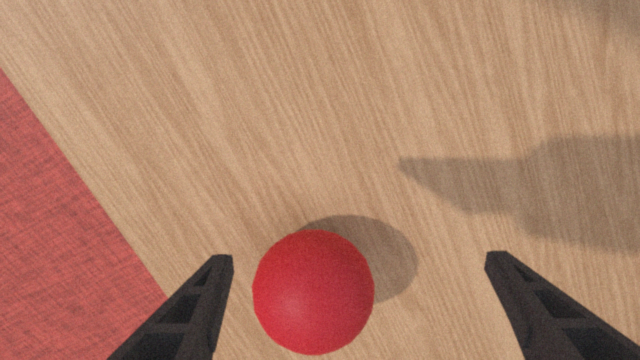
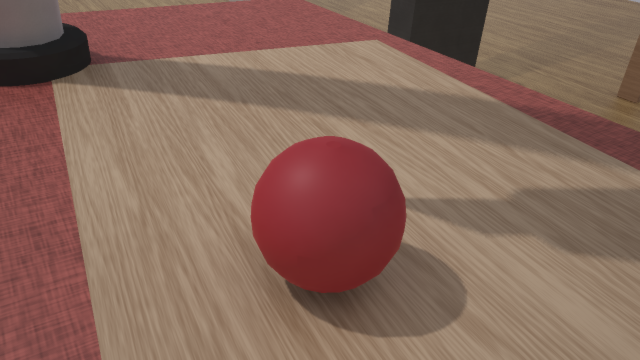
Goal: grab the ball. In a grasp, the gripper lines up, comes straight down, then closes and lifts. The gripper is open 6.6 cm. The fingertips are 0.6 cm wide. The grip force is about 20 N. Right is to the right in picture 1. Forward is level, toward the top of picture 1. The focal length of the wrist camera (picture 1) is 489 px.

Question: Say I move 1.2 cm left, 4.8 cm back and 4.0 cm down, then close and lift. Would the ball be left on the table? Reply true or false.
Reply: true

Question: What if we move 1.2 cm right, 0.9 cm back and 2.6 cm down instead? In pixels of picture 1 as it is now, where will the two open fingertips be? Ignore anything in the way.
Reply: (287, 234) and (494, 232)

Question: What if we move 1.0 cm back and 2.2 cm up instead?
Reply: (222, 357) and (507, 353)

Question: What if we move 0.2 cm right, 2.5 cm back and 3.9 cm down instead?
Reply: (261, 253) and (446, 251)

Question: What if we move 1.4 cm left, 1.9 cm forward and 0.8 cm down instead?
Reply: (179, 186) and (434, 183)

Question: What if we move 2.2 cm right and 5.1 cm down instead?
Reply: (316, 175) and (501, 173)
